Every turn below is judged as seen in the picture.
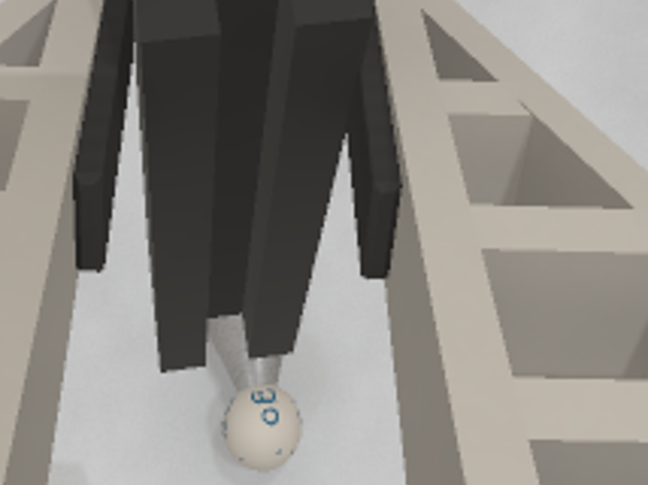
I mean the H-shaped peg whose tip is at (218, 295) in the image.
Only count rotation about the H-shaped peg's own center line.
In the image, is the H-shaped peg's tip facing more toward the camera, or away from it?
Away

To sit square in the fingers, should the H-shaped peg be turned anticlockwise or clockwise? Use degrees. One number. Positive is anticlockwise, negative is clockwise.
-9
